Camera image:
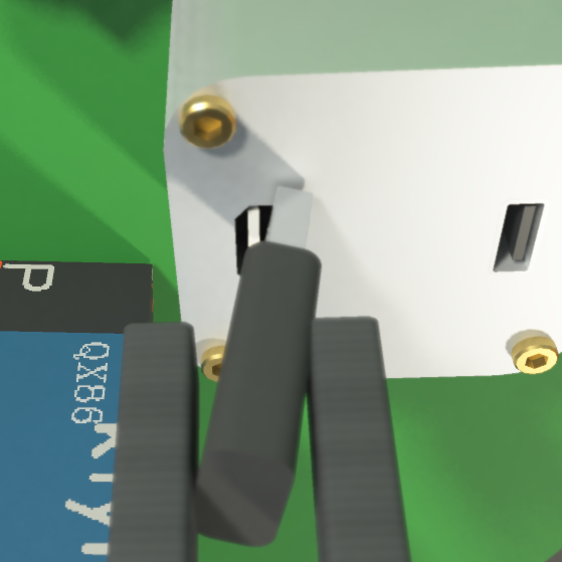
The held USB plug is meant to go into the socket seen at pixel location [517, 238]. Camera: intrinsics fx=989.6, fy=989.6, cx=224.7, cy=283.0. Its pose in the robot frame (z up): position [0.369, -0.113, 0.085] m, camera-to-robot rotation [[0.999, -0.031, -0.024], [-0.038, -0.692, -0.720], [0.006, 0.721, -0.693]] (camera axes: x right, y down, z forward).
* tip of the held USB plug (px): (287, 224)
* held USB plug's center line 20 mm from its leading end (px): (267, 337)
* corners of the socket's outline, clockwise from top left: (507, 203), (545, 202), (527, 271), (492, 272)
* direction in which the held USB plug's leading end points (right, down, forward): [0.15, -0.68, 0.72]
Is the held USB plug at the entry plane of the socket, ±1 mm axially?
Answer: yes
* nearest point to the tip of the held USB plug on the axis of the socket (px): (519, 242)
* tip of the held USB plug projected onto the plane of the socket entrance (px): (286, 220)
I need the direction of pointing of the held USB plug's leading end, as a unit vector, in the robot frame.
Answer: [0.16, -0.06, -0.99]
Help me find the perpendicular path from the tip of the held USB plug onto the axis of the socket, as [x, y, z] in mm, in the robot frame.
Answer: [30.0, -4.5, 0.0]
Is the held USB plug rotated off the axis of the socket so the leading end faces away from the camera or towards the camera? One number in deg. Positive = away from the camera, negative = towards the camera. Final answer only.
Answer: +5
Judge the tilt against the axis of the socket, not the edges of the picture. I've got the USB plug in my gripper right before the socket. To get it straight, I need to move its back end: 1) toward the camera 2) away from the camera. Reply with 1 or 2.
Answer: 2
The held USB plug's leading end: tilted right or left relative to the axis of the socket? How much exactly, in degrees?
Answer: 8° right
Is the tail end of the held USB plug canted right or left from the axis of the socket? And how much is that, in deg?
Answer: 8° left
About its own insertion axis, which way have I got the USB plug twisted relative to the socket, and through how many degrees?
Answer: Clockwise, through 10 degrees.
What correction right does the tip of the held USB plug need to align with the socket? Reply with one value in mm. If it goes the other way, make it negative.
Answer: +28.3
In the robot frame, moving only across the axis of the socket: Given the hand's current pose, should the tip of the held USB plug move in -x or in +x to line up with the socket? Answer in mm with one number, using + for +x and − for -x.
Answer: +30.0
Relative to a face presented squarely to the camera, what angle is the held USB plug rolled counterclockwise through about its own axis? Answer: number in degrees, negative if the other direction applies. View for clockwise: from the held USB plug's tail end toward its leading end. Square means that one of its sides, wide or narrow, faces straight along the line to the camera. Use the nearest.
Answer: -3
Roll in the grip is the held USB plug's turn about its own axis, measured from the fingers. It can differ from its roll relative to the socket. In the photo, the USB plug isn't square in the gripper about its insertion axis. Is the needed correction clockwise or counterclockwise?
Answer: Counterclockwise
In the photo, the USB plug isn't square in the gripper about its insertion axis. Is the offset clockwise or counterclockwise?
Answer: Clockwise
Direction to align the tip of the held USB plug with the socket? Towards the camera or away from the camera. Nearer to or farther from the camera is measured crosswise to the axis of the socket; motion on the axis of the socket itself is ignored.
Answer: away
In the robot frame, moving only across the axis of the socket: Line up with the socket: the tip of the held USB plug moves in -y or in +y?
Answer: -y
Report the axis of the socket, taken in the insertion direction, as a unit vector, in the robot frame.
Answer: [0.00, 0.00, -1.00]
